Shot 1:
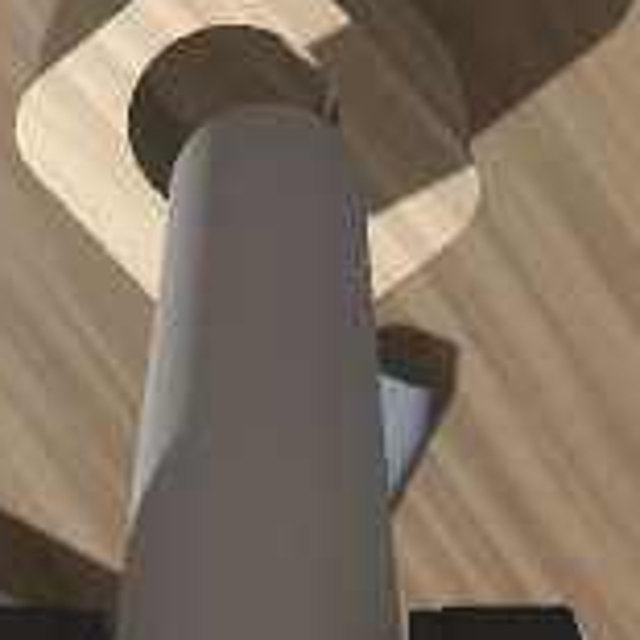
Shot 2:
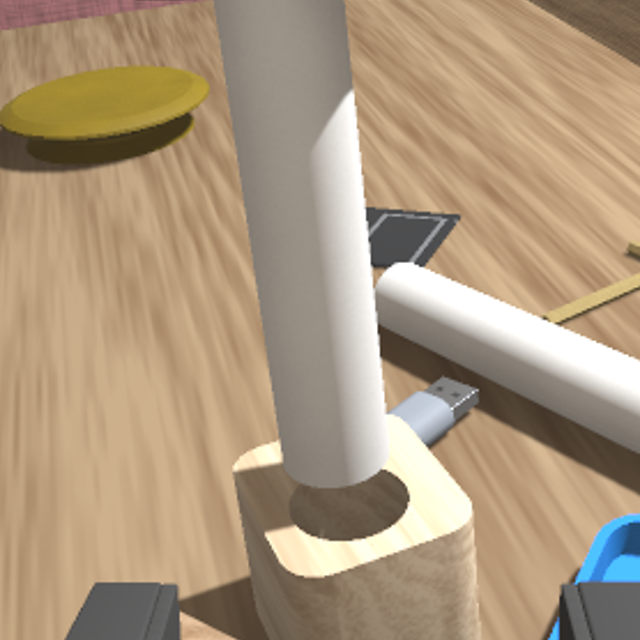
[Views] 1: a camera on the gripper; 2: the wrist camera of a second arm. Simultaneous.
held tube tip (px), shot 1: [267, 193]
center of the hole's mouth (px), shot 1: [233, 125]
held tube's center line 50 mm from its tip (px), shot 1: [263, 413]
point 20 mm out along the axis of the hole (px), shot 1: [229, 195]
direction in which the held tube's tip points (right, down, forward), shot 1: [0.00, -0.31, 0.95]
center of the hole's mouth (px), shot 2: [348, 501]
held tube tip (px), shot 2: [336, 455]
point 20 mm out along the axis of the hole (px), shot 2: [338, 415]
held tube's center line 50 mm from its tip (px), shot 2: [307, 226]
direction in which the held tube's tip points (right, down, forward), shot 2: [0.09, 0.89, 0.44]
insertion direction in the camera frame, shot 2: [0.08, 0.89, 0.45]
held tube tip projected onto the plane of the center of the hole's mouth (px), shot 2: [339, 482]
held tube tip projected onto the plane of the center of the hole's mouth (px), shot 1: [268, 170]
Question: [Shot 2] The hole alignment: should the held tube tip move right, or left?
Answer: right
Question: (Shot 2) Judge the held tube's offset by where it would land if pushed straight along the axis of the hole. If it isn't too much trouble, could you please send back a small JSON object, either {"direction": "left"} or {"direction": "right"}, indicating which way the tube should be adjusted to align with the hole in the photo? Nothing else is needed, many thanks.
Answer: {"direction": "right"}
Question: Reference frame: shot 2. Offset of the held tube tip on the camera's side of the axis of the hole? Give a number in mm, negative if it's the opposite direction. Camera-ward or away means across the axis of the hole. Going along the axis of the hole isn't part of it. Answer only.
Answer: -6.5
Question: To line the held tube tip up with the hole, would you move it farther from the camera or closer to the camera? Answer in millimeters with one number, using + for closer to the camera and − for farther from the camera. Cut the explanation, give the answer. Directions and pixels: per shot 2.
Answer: 6.5
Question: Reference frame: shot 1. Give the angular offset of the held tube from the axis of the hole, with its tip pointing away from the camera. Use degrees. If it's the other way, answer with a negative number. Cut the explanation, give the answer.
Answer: 0.0
